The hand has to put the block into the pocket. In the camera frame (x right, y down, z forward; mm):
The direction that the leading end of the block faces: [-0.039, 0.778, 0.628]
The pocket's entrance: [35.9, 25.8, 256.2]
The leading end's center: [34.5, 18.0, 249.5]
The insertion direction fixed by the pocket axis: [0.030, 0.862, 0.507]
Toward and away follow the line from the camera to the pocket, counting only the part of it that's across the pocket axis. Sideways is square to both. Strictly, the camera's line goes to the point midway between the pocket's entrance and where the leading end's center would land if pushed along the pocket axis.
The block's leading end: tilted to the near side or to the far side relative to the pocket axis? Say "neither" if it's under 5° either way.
Far side
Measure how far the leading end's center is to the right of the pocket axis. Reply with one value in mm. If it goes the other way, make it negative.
-1
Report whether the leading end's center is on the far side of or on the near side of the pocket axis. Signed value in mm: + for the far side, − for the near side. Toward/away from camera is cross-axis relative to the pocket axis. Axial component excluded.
-2
